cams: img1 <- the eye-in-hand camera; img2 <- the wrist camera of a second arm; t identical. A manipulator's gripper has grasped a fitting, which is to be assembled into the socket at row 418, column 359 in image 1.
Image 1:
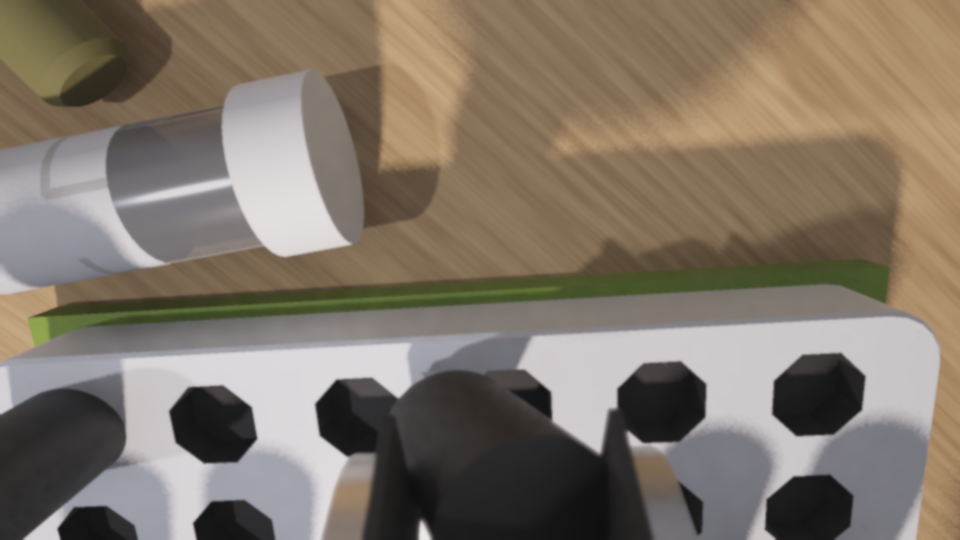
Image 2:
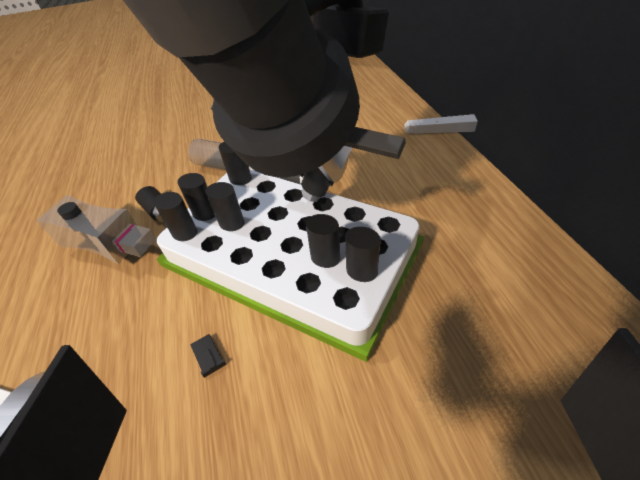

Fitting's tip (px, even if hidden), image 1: (439, 410)
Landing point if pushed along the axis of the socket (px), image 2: (311, 198)
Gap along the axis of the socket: 3 mm

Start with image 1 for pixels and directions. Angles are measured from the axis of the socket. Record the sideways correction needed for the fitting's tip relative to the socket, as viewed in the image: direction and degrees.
Right, 14.7°
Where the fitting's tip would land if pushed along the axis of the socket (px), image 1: (441, 402)
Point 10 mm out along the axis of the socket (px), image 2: (291, 184)
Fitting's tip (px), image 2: (310, 195)

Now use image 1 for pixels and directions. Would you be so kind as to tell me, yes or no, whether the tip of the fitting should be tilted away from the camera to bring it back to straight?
No
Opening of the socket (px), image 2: (293, 195)
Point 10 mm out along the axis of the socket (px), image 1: (344, 448)

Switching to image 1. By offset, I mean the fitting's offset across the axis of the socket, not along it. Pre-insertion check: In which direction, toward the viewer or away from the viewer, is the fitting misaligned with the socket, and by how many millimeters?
Toward the viewer, 8 mm

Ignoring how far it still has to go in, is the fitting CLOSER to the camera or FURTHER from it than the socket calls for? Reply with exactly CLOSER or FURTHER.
CLOSER
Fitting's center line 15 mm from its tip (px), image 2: (316, 180)
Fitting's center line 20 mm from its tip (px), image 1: (476, 453)
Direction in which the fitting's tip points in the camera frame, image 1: [-0.30, -0.06, 0.95]
